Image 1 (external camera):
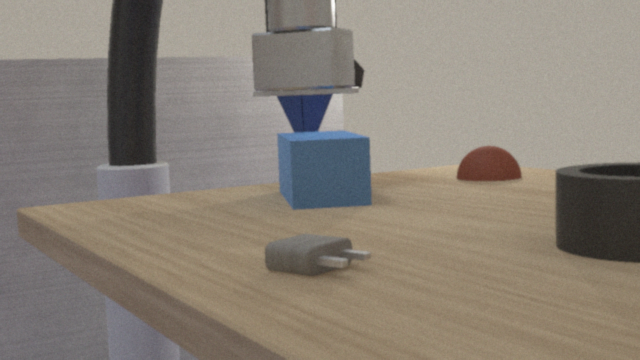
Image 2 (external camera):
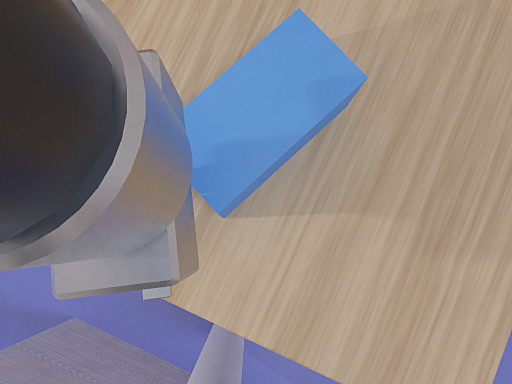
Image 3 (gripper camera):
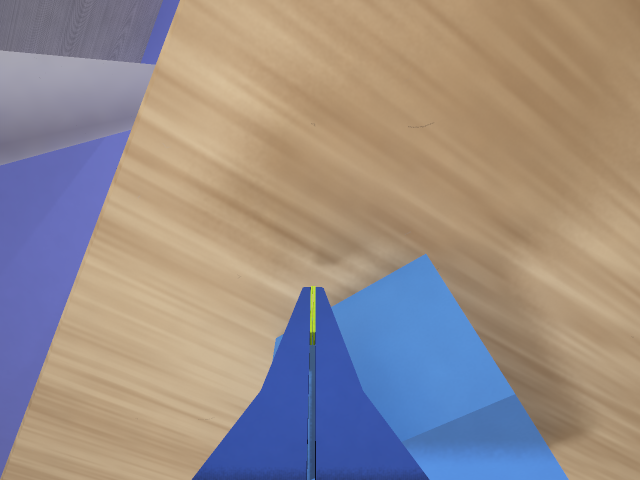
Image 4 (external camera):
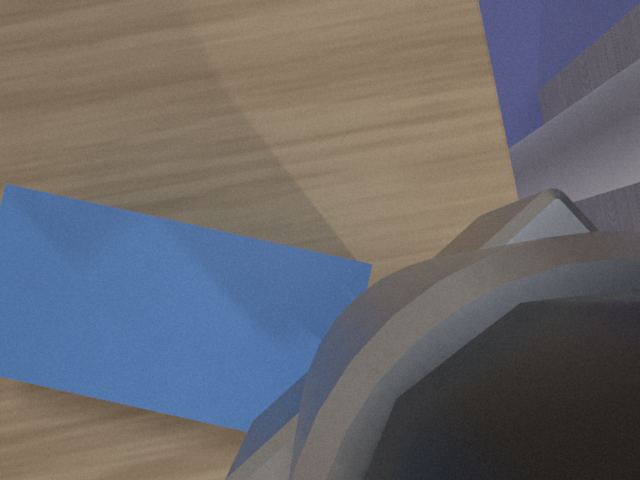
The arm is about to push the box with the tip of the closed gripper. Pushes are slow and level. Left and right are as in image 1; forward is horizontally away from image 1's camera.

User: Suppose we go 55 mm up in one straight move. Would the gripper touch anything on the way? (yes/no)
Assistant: no
